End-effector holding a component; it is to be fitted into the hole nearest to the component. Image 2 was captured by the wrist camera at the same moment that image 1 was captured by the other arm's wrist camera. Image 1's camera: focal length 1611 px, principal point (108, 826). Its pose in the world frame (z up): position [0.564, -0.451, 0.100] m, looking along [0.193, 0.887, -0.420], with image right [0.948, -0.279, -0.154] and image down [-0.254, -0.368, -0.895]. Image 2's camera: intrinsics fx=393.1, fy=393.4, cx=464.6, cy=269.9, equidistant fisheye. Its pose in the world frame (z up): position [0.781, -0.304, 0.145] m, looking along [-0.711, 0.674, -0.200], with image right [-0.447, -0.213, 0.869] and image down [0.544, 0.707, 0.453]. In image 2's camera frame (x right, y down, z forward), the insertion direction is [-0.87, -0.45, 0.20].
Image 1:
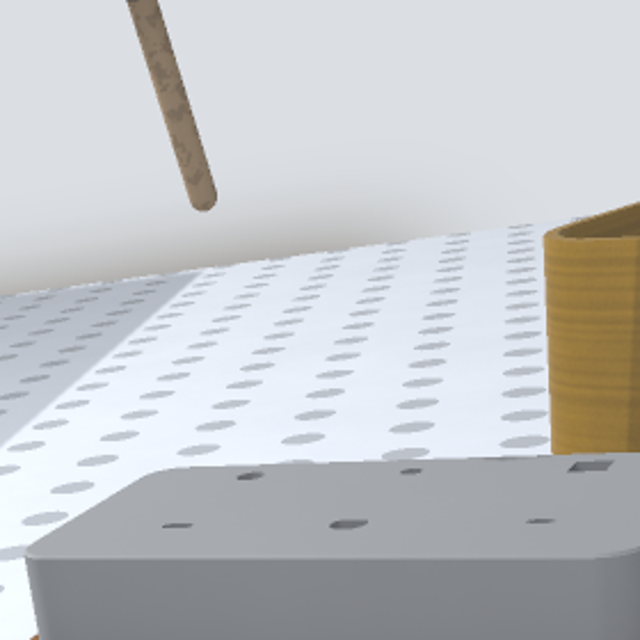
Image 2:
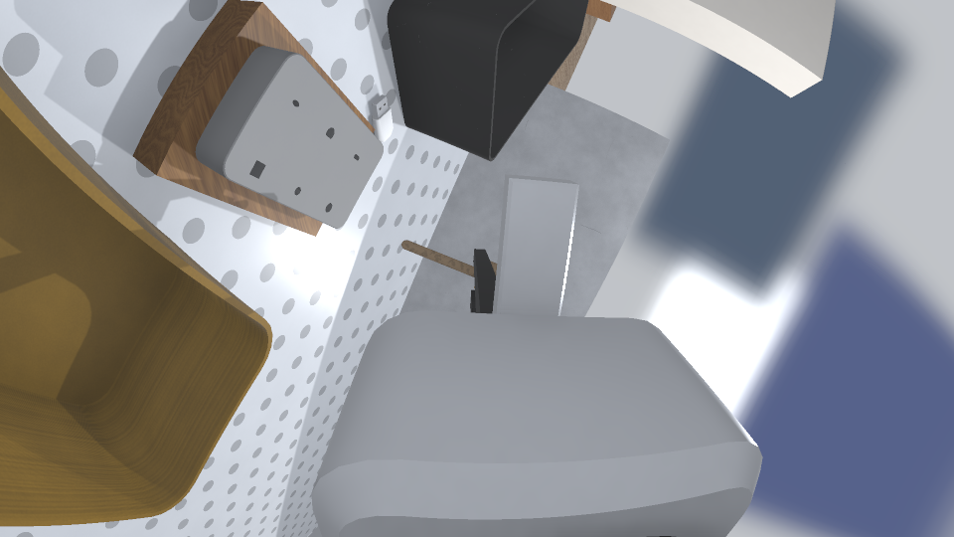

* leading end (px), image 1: (207, 210)
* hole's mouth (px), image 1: (250, 476)
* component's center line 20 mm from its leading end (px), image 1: (168, 85)
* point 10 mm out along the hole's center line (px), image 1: (244, 419)
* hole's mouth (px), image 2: (328, 207)
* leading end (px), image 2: (402, 243)
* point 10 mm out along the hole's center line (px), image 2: (343, 215)
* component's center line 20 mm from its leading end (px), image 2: (440, 258)
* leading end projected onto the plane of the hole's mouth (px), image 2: (331, 205)
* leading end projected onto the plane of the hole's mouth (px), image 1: (240, 478)
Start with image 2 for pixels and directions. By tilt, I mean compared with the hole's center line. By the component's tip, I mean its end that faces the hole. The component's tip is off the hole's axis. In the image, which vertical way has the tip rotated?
Down
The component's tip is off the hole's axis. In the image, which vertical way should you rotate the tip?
Up
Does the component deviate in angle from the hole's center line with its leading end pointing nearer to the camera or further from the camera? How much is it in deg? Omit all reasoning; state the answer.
9° nearer
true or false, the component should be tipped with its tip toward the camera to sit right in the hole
false
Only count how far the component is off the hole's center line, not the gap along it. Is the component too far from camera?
Yes
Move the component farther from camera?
No
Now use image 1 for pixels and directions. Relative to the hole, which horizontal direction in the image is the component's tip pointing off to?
Right
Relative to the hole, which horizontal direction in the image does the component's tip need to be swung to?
Left
